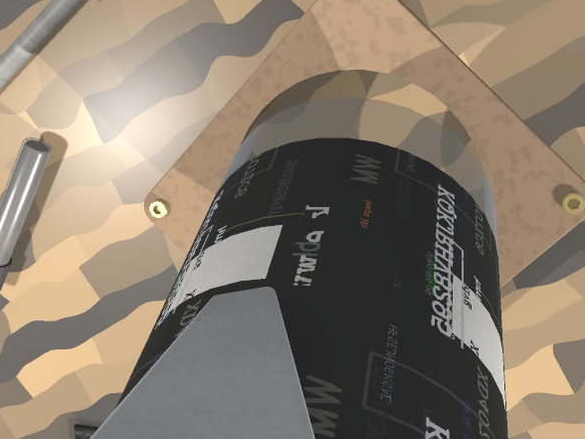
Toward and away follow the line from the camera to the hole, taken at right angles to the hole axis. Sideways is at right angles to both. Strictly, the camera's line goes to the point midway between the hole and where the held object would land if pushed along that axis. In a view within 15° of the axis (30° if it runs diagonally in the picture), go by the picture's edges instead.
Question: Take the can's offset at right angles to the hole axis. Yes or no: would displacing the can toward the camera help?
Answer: No
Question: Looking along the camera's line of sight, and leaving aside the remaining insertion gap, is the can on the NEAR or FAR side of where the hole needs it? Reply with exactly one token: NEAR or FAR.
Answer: NEAR
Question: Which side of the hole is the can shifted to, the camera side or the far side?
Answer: The camera side, 5.3 mm.
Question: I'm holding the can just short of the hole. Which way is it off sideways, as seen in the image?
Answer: Right.
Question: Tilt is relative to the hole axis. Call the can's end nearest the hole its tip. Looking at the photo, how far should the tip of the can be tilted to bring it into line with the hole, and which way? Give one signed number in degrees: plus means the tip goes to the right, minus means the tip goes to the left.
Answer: 10°
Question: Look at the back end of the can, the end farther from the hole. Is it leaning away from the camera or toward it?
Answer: Away
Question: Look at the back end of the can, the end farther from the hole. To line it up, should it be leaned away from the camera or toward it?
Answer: Toward it
